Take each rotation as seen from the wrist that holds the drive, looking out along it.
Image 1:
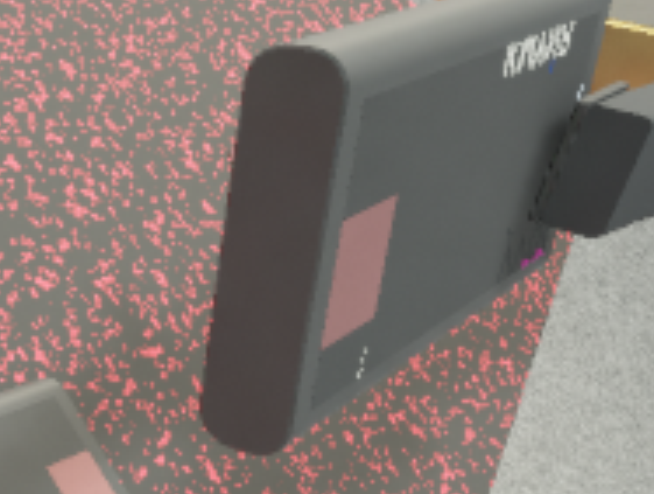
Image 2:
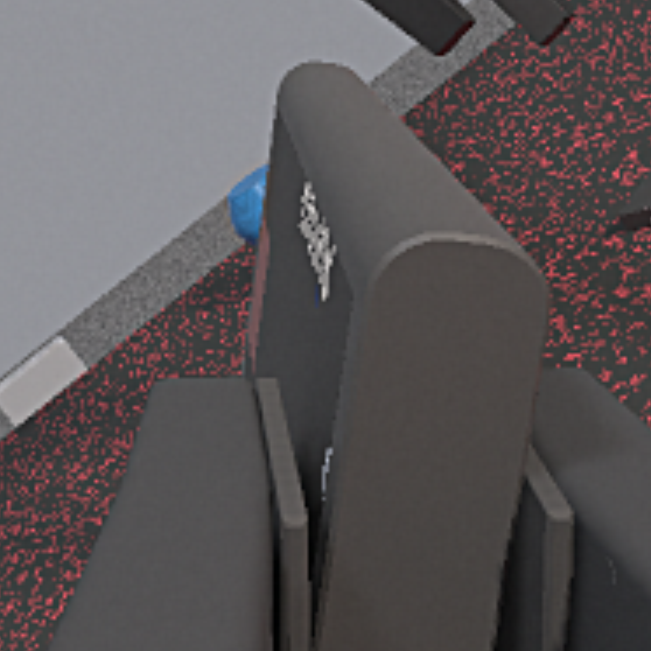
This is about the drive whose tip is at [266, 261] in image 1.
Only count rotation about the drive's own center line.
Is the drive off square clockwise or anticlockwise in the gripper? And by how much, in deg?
clockwise, 8°

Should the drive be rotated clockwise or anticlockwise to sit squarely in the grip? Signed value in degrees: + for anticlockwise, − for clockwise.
8

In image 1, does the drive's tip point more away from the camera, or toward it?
toward
